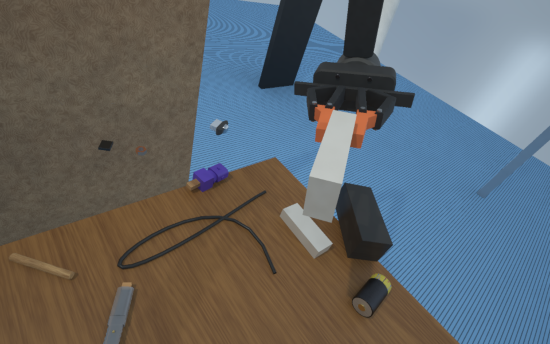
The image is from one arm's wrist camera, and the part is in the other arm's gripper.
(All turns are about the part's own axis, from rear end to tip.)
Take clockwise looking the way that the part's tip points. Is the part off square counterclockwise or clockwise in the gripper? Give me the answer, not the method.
Counterclockwise
